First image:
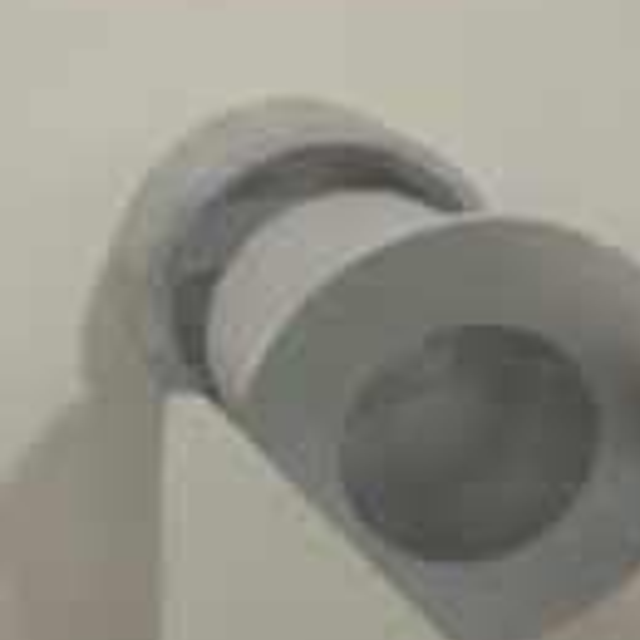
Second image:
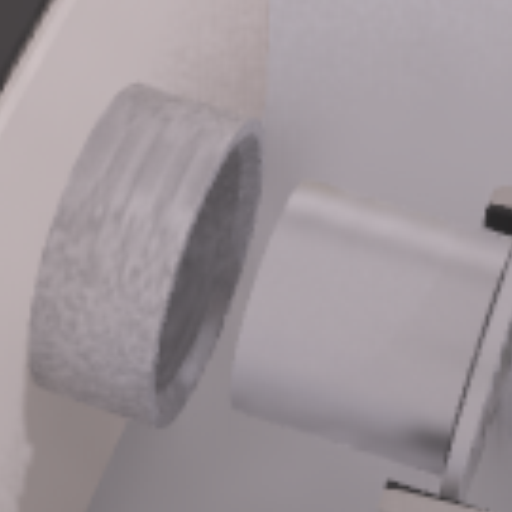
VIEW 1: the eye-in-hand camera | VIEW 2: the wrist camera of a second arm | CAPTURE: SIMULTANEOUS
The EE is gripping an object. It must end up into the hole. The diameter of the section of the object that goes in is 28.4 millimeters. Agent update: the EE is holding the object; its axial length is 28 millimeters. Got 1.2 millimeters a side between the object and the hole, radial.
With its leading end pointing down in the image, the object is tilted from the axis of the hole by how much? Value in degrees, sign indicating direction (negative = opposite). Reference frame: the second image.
0

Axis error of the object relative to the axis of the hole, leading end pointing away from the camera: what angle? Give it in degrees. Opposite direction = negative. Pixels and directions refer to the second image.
0
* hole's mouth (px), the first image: (322, 303)
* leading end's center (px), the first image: (349, 329)
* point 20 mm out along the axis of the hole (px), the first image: (395, 374)
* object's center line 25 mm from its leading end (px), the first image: (454, 432)
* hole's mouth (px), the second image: (209, 274)
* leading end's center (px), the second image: (273, 294)
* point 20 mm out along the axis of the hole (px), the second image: (372, 326)
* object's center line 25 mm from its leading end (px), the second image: (479, 358)
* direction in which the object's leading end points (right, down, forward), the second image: [-0.94, -0.27, 0.19]
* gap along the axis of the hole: 7.8 mm
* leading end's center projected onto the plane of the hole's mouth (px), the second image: (209, 274)
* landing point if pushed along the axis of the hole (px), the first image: (322, 303)
